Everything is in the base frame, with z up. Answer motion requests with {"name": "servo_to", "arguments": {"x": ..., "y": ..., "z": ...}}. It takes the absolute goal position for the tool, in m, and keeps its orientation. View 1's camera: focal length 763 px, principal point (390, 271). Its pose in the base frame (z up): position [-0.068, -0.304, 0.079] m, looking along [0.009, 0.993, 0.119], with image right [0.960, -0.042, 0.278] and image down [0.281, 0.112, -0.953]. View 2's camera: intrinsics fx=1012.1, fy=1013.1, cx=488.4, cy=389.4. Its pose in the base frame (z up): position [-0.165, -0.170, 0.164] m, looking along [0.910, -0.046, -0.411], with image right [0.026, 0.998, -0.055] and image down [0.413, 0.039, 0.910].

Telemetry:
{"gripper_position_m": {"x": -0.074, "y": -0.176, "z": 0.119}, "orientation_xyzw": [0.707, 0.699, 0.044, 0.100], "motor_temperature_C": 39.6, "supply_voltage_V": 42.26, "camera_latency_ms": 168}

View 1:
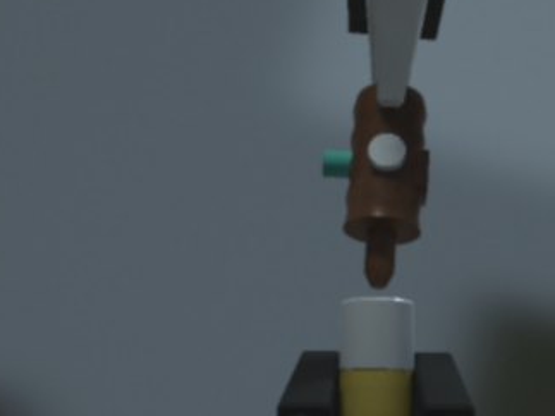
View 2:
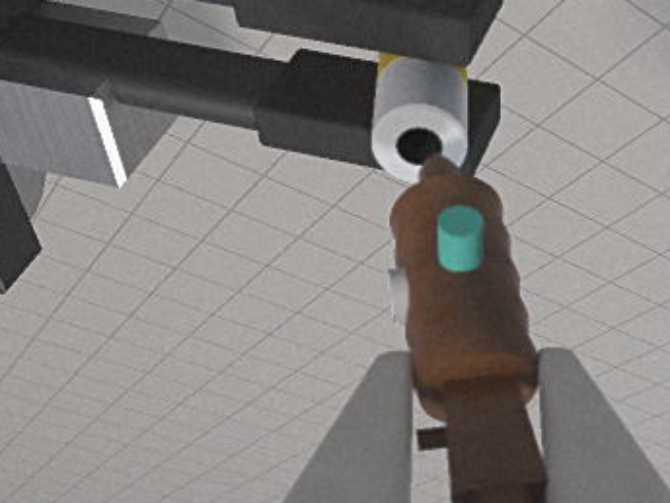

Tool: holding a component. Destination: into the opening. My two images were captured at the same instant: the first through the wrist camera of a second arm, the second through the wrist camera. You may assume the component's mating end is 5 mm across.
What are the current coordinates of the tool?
{"x": -0.074, "y": -0.176, "z": 0.119}
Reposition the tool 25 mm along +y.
{"name": "servo_to", "arguments": {"x": -0.074, "y": -0.151, "z": 0.119}}
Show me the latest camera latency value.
168 ms
